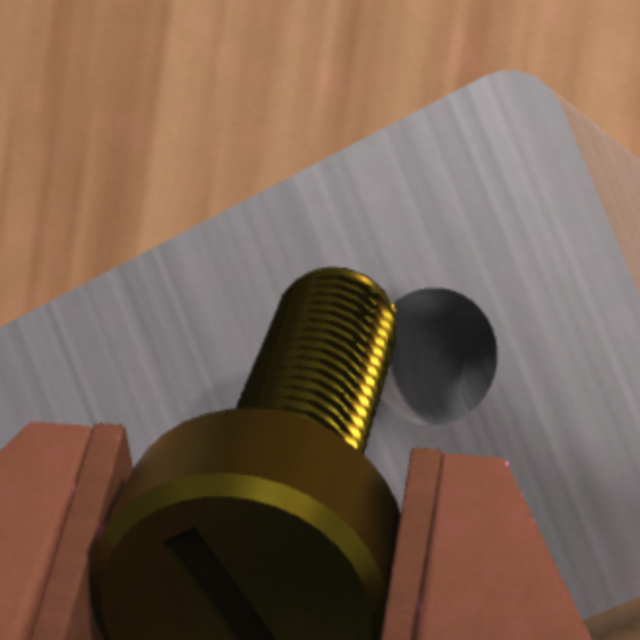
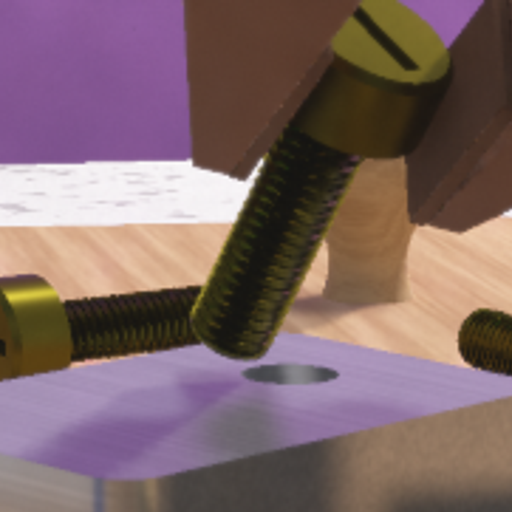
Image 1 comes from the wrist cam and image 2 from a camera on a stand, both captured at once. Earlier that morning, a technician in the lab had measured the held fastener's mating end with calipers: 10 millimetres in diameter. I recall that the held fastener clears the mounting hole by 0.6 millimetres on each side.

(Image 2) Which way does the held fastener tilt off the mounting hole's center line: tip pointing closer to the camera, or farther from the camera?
farther

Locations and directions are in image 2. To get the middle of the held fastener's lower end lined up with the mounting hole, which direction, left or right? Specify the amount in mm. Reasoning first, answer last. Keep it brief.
Tip at (228, 334), mounting hole at (290, 374)
Gap along the axis ≈ 4.6 mm
Pushed straight in, it lands at (229, 373)
Its miss has a component of 60.8 px left
Scale that way ≈ 8.77 px/mm
Offset = 60.8 / 8.77 = 6.9 mm
Answer: right, 6.9 mm

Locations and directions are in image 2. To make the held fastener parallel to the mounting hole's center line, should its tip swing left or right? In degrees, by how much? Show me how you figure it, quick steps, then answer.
Tip at (228, 334)
30 mm back along its center line: (328, 129)
If it were straight, that would be at (226, 68)
The difference has a component of 100.7 px right
At about 9.18 px/mm, that's 100.7 / 9.18 = 11.0 mm
Its tail end leans asin(11.0 / 30) = 22° that way, so its tip points left
Answer: right, 22°
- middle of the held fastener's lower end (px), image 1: (338, 321)
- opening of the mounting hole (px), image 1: (432, 356)
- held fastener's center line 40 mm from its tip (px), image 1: (246, 586)
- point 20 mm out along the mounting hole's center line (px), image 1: (339, 331)
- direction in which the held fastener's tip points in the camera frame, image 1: [0.05, -0.56, 0.83]
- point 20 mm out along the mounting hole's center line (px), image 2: (289, 200)
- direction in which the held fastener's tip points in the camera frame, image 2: [-0.45, 0.67, 0.59]
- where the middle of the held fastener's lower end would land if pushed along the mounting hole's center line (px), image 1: (359, 326)

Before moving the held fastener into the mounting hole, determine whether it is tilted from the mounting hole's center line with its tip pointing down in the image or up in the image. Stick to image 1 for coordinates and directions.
up

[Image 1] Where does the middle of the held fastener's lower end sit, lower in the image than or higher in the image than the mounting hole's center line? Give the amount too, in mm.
higher, 0.8 mm

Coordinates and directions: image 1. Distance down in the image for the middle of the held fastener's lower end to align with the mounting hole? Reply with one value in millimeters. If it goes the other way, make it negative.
0.8
